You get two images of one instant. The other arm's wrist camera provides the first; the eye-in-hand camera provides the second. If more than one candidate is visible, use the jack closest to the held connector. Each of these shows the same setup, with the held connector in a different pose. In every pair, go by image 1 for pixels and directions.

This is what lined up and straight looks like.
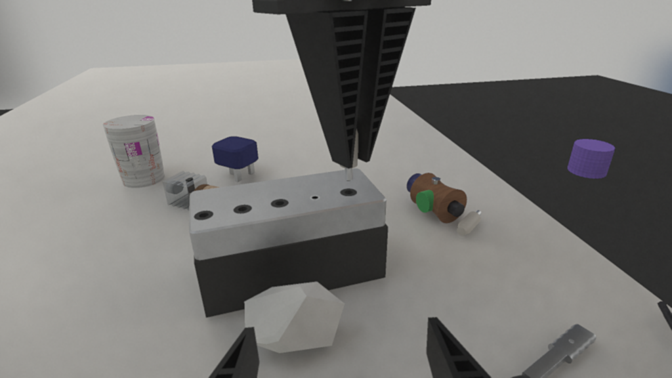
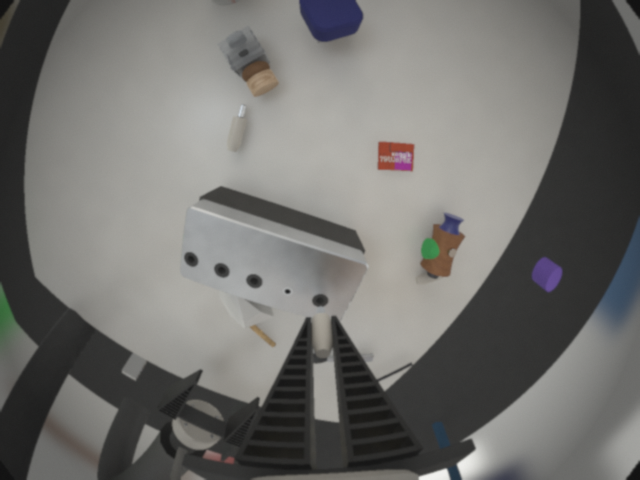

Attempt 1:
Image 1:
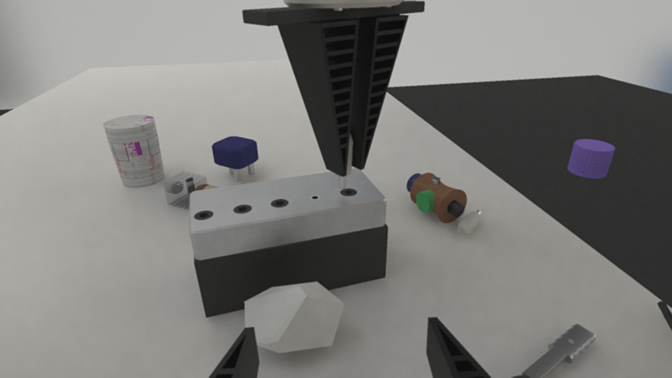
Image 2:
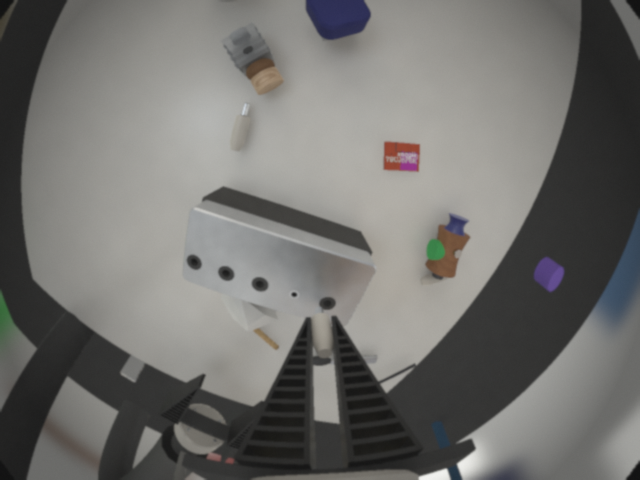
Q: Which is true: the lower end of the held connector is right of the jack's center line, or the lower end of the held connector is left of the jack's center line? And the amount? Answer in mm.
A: left, 4.5 mm
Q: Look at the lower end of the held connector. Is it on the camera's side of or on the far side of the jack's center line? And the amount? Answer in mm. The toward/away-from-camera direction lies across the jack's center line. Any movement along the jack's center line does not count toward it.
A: camera's side, 4.0 mm
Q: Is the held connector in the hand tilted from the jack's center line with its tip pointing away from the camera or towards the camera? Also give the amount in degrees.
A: towards, 2 deg
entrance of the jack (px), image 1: (348, 192)
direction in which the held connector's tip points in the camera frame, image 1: [-0.03, 0.90, 0.43]

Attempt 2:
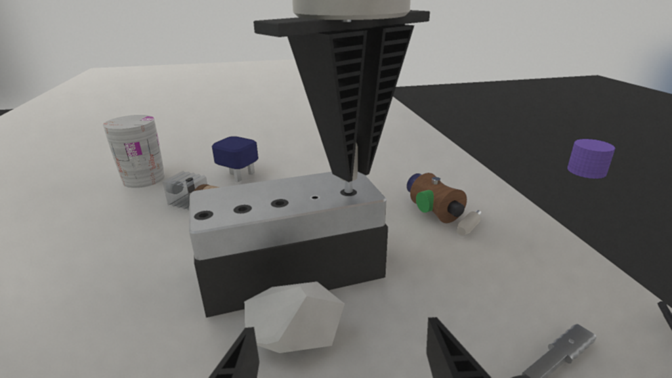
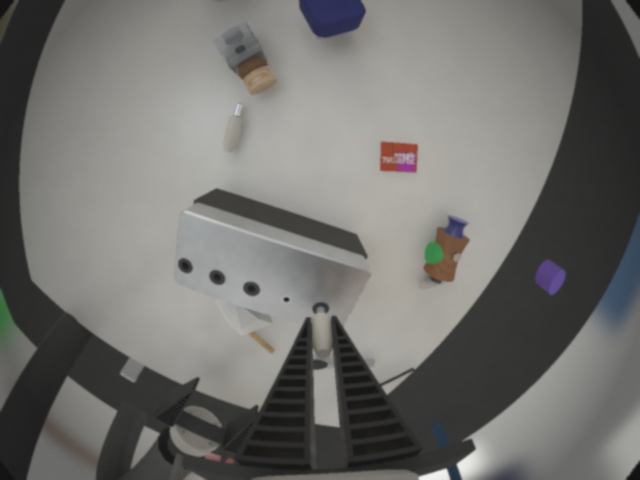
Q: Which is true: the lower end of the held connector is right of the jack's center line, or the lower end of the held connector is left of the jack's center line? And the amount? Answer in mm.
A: 0.0 mm
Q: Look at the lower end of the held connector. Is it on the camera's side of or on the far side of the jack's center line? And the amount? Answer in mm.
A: 0.0 mm
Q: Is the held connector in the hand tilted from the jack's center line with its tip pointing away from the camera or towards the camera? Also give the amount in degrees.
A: 0 deg
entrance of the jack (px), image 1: (348, 192)
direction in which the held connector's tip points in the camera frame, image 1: [0.01, 0.89, 0.47]

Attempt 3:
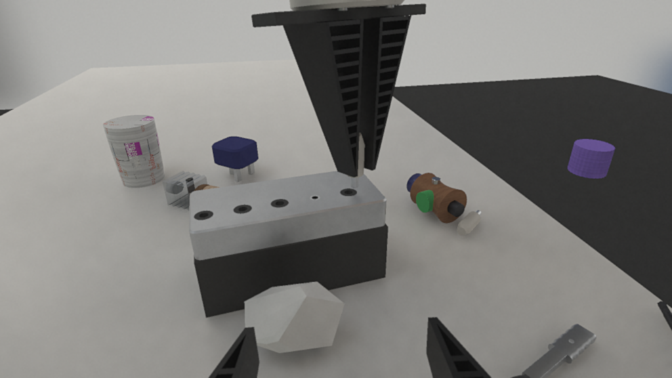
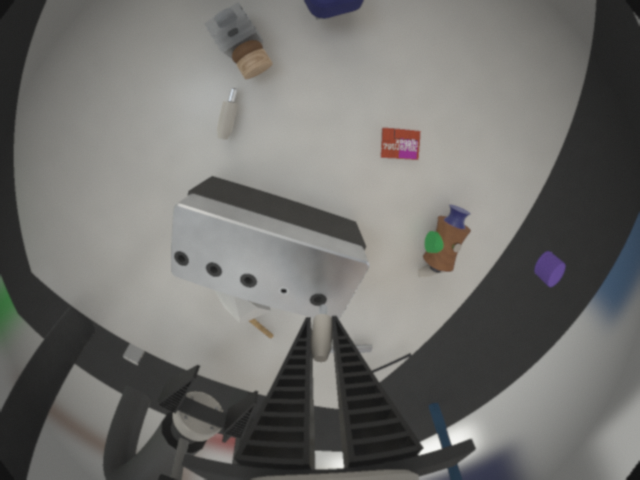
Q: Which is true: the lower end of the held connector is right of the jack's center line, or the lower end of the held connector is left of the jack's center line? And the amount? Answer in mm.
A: right, 4.0 mm
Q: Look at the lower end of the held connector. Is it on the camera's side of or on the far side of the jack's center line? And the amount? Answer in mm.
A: far side, 0.3 mm
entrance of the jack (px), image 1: (348, 192)
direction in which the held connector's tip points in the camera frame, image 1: [0.01, 0.82, 0.57]

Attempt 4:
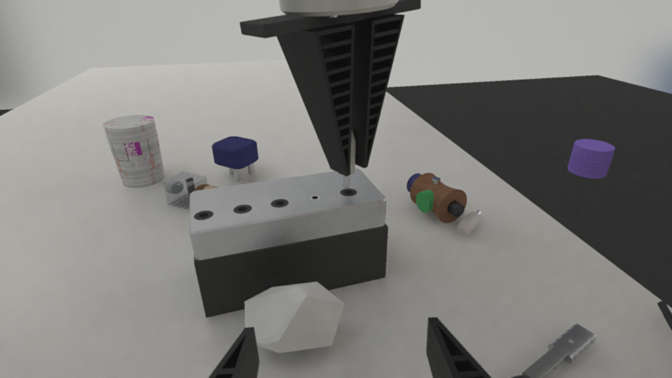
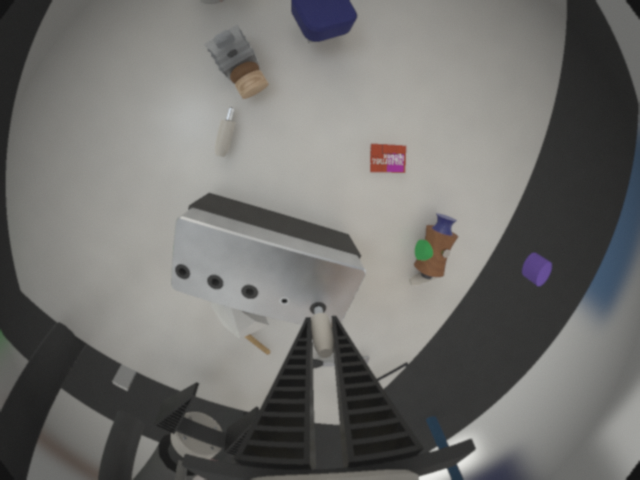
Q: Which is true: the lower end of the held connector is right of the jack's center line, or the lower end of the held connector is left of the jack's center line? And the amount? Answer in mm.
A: left, 1.6 mm
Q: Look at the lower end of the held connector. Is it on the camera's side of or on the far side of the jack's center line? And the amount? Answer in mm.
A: far side, 1.7 mm
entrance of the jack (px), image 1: (348, 192)
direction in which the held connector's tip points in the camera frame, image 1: [0.01, 0.89, 0.46]
